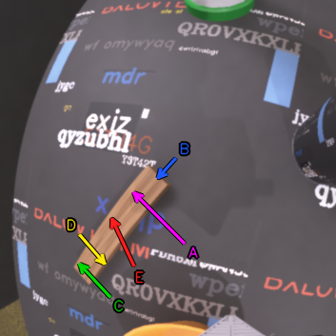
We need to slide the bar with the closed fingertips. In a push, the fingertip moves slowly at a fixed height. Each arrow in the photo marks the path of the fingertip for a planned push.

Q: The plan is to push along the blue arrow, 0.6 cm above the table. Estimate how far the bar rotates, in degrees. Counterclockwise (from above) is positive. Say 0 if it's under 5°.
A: 0
